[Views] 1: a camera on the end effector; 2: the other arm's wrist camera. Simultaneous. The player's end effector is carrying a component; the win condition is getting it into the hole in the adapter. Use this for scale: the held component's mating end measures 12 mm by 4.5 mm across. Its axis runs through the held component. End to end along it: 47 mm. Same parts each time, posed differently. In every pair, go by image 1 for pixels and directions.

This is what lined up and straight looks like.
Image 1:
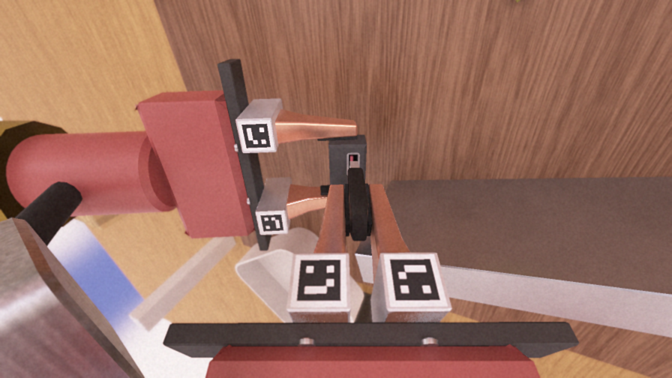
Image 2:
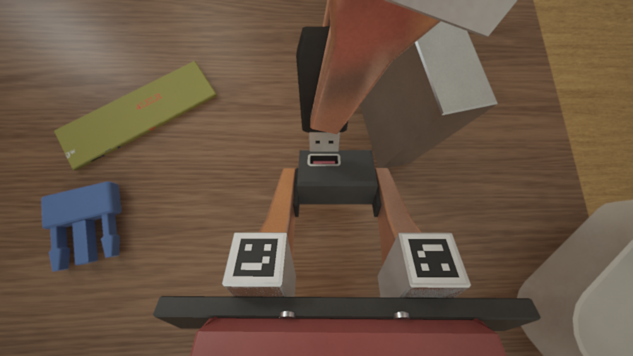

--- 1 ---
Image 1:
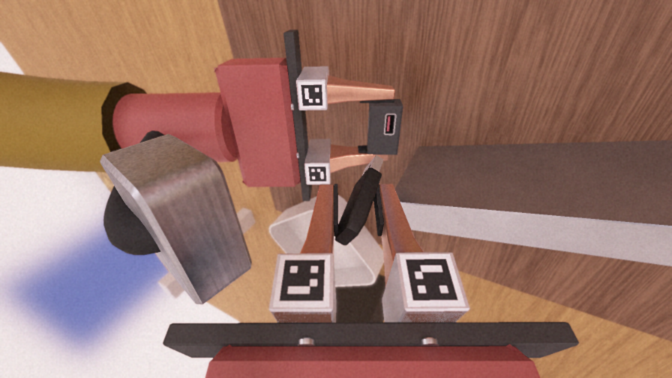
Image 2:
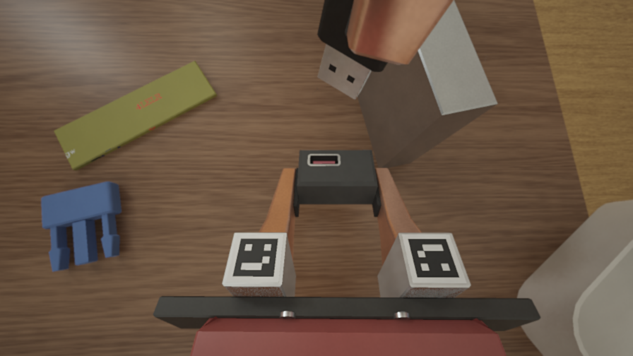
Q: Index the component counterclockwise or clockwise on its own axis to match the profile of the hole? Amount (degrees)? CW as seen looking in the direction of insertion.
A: Counterclockwise, 28°
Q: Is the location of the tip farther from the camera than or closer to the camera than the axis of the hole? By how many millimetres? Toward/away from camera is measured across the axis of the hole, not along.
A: Farther, 1.1 mm
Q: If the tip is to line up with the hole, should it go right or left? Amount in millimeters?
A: Right, 12.2 mm
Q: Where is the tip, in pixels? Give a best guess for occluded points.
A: (374, 164)

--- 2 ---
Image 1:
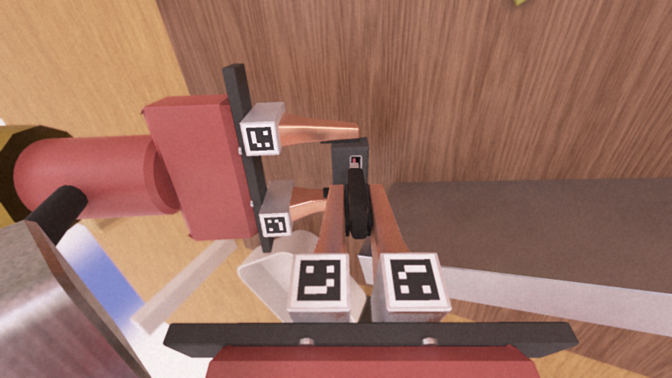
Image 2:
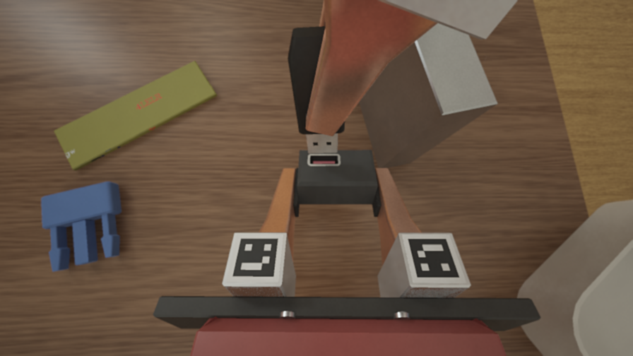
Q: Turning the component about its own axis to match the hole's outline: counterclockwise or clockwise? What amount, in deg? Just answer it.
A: 0°
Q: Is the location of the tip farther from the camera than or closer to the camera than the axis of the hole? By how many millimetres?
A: Closer, 0.7 mm
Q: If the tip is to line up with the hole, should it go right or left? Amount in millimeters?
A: Right, 1.4 mm
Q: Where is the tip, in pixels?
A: (353, 173)

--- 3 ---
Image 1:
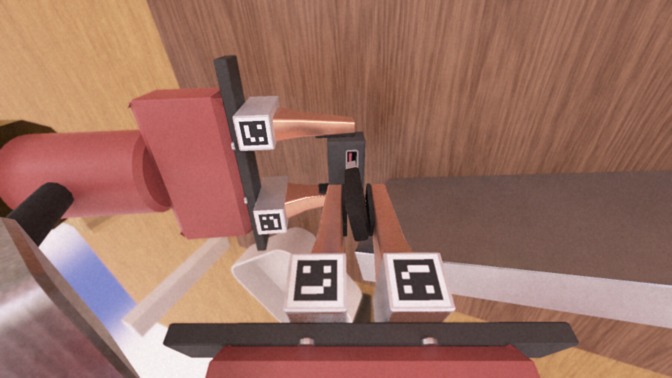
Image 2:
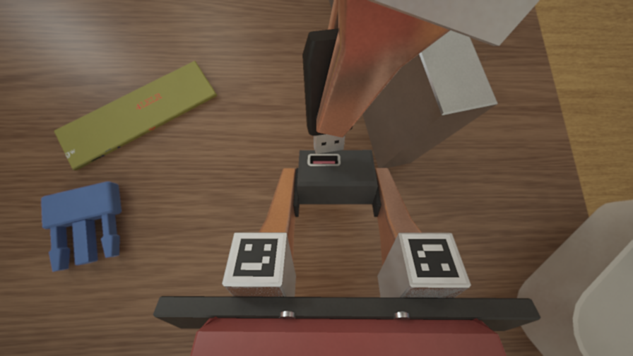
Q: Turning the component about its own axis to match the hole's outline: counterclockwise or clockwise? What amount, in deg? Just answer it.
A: Clockwise, 12°
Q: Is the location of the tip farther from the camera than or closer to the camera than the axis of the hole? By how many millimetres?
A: Farther, 1.9 mm
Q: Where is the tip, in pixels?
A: (353, 171)

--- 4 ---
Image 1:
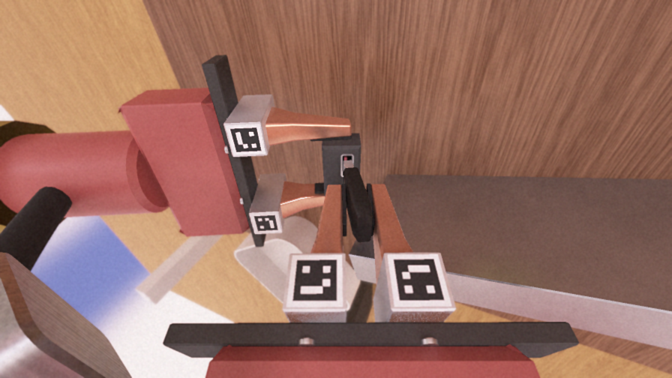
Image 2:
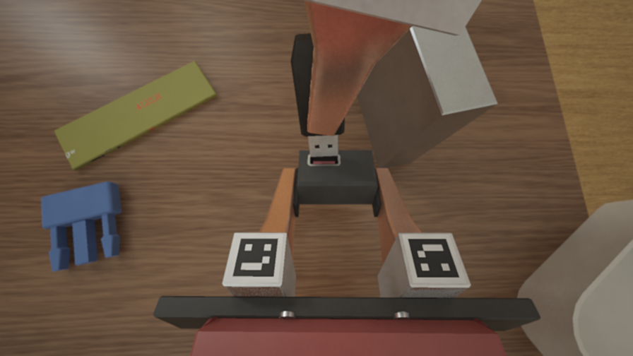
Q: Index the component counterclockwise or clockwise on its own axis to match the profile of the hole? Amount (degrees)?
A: 0°
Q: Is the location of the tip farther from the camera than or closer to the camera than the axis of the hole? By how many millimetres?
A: 0.0 mm
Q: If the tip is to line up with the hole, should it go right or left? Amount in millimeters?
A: 0.0 mm
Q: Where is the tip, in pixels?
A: (347, 170)
